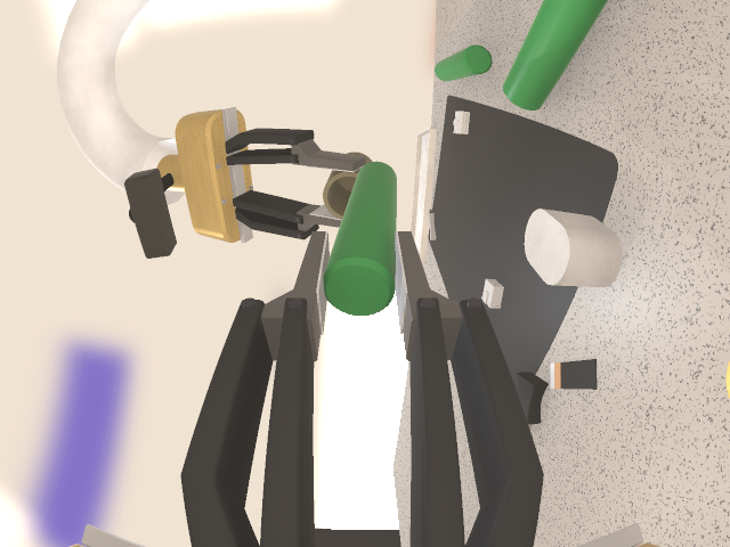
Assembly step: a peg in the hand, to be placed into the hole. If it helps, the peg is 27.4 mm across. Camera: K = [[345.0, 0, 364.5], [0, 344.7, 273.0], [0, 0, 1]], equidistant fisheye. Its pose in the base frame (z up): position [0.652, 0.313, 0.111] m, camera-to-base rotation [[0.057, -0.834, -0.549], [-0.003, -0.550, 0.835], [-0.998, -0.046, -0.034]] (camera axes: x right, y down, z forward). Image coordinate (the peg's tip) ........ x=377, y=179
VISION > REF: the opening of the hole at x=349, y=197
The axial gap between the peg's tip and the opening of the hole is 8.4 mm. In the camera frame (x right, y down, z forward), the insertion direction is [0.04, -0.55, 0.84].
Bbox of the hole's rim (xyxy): [327, 176, 370, 216]
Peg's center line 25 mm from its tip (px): x=374, y=192
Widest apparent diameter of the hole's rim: 44 px
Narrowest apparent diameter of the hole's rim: 40 px
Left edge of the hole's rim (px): x=327, y=194
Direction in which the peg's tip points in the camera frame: [0.09, -0.56, 0.82]
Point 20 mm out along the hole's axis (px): x=346, y=207
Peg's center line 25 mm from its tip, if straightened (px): x=376, y=191
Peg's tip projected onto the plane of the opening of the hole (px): x=377, y=176

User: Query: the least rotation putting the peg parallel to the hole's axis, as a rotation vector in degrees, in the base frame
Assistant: [3, 0, 1]

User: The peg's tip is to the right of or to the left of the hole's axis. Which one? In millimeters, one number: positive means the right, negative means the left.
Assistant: +17.9

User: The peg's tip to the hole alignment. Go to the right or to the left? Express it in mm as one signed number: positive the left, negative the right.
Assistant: +17.9

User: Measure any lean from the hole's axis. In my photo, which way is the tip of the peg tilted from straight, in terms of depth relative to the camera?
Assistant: Toward the camera

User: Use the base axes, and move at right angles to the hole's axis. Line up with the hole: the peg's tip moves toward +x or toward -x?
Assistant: -x

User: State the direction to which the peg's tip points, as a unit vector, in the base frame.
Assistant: [0.02, 1.00, -0.09]

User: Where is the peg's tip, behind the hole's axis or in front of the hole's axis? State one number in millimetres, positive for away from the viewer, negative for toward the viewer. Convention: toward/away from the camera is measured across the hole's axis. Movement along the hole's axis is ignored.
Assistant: -18.7
